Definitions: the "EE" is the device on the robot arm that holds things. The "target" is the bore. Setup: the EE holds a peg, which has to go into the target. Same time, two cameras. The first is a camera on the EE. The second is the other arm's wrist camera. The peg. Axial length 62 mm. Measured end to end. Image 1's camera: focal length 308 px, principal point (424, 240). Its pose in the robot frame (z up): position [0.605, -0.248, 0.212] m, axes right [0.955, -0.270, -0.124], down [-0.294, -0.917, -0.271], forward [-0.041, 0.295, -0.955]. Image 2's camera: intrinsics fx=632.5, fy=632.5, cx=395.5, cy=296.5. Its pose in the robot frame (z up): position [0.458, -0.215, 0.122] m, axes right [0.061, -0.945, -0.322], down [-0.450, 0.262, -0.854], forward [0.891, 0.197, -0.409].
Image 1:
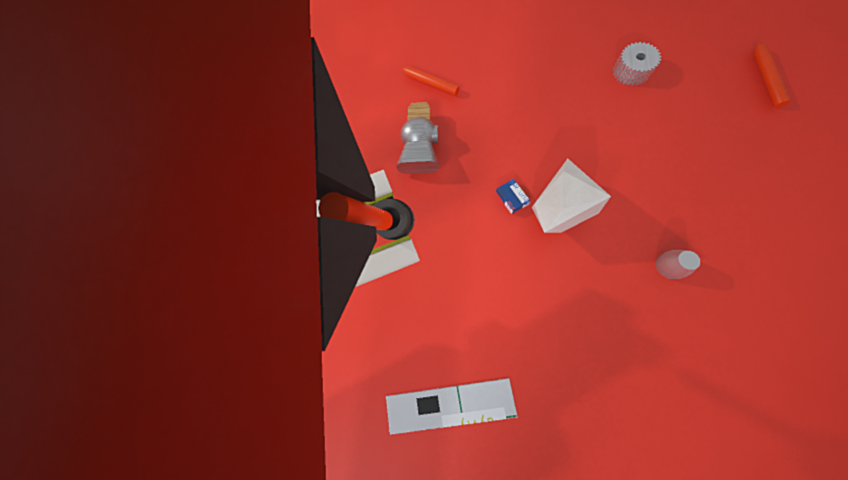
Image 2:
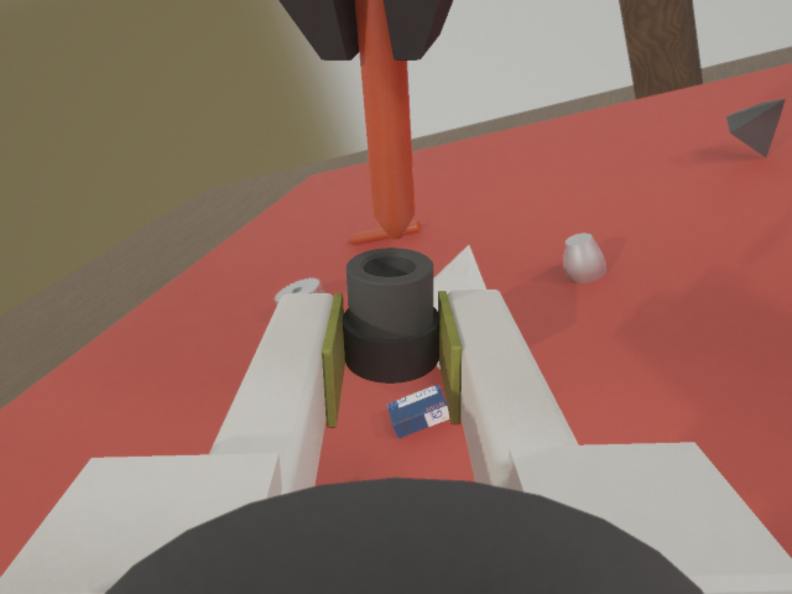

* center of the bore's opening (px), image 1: (388, 218)
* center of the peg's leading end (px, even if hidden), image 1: (385, 221)
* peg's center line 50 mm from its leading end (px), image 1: (348, 212)
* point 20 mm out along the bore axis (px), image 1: (381, 216)
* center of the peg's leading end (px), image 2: (395, 236)
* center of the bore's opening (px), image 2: (389, 264)
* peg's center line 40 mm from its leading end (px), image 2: (382, 37)
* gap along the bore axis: 6.8 mm
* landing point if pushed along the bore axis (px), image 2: (396, 265)
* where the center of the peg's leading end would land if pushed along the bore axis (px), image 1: (388, 221)
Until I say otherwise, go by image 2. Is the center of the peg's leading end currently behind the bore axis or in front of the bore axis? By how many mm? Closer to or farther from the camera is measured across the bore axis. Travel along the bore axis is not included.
in front, 0.7 mm
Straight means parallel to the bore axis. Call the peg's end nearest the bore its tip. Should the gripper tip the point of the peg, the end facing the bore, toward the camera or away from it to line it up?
Toward the camera
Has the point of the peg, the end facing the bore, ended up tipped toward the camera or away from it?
Away from it
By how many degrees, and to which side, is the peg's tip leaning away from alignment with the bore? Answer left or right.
3 degrees, right
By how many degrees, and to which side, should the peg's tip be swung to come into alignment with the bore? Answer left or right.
3 degrees, left
